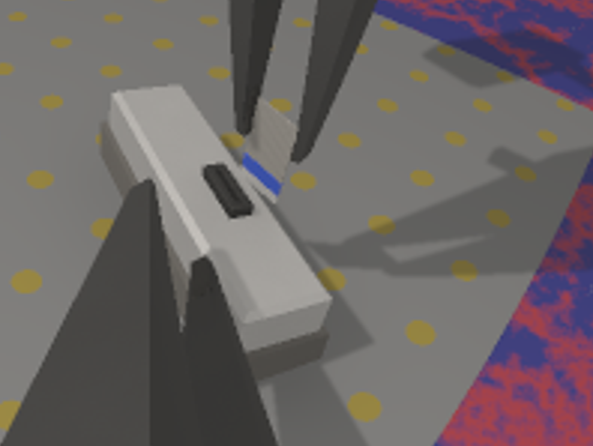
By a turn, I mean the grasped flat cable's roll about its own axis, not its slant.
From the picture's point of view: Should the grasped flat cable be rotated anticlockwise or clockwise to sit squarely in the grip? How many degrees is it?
Anticlockwise, 9.9 deg
